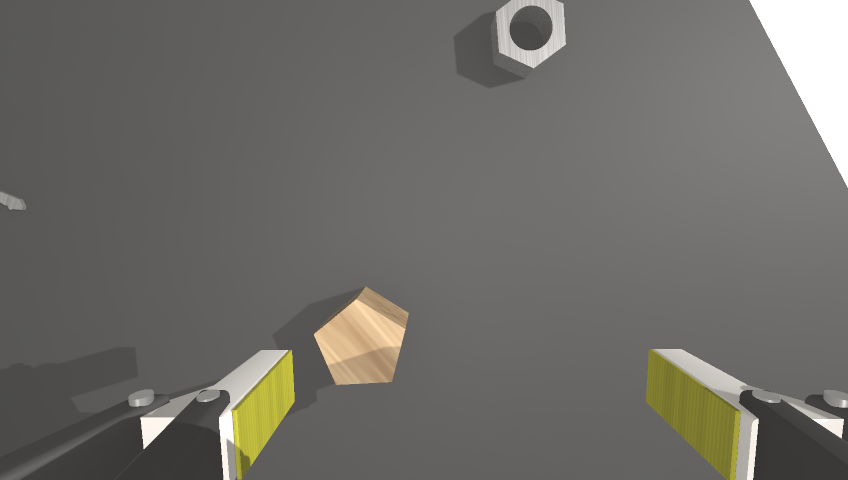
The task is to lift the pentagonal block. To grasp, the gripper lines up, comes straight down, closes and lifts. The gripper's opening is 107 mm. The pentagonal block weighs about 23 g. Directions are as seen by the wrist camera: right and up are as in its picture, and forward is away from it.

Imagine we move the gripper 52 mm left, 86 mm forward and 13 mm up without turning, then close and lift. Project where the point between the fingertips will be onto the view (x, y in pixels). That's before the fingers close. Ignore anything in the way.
(351, 293)

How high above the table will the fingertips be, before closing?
15 mm

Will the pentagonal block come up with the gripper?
No.
